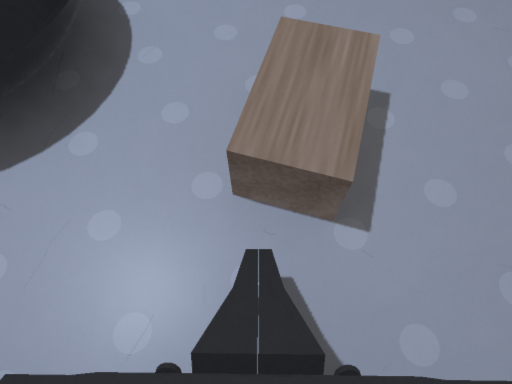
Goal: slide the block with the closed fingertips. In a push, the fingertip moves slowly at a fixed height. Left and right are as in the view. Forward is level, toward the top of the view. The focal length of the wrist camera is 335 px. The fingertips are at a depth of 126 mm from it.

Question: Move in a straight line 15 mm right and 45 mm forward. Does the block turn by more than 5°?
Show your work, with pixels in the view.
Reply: The push goes from [258, 269] to [291, 167].
In the view, it goes mostly up.
The center of mass is at [306, 115].
The push's line passes through the center of mass.
Pushing up, through the center of mass, slides it with almost no turn.
Answer: No.
